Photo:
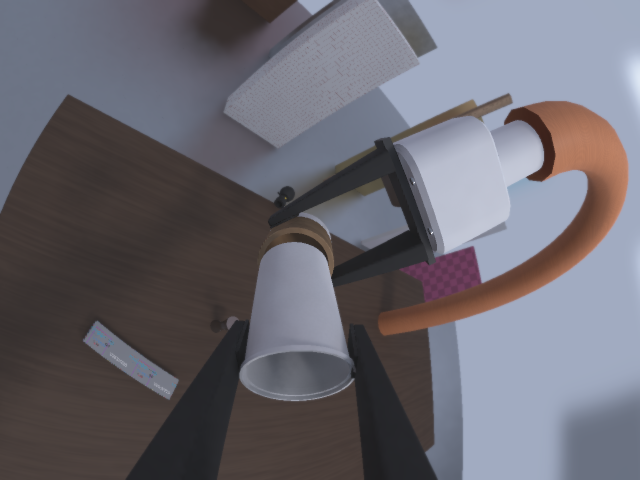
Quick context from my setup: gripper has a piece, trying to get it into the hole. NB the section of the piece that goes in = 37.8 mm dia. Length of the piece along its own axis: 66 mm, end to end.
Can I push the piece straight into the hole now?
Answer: No. Tilt the piece's rear end 8.2° to the left and 16.7° toward the viewer, pivoting on its tip. Move the piece 4.3 mm away from the viewer. Then push it straight in.
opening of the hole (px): (295, 264)
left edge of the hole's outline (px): (262, 258)
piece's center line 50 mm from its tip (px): (296, 346)
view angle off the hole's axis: 23.7°
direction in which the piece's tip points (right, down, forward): [-0.09, -0.56, 0.82]
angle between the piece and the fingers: 15.3°
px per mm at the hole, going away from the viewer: 1.5
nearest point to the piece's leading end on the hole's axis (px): (293, 276)
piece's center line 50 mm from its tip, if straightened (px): (284, 321)
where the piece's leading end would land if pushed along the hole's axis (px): (296, 258)
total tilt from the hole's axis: 18.5°
